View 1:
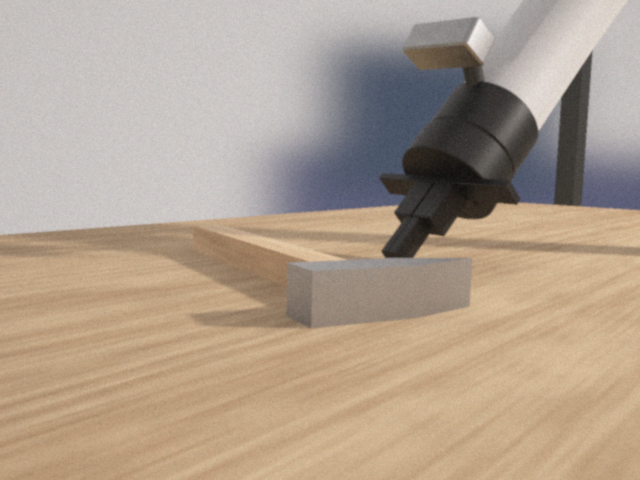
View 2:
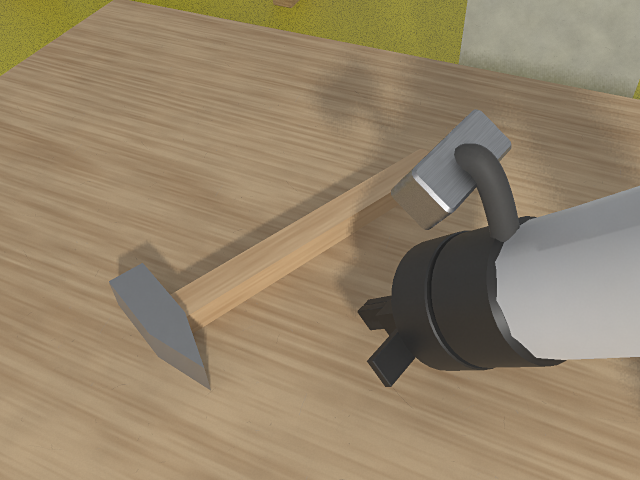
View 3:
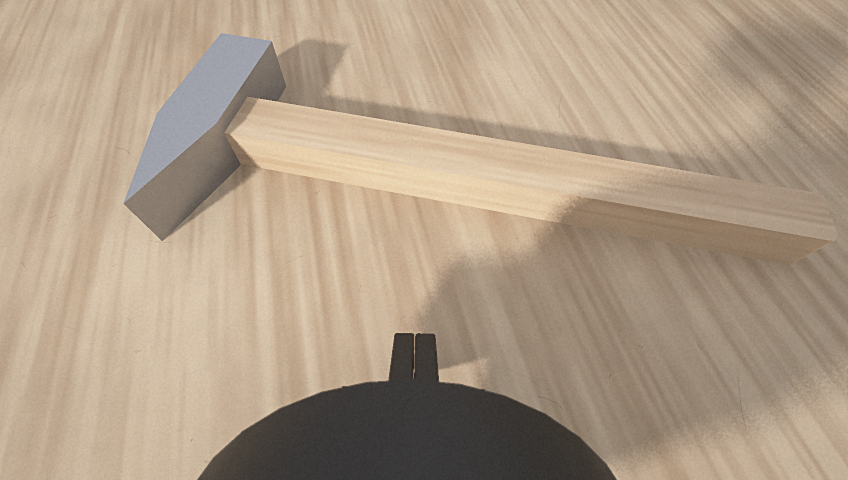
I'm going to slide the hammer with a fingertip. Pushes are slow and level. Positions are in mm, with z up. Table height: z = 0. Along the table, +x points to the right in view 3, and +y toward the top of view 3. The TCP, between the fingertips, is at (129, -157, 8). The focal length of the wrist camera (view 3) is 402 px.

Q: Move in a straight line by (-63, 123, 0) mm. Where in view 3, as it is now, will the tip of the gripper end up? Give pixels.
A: (290, 102)

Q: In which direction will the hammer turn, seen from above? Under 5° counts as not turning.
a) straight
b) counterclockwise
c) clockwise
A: b
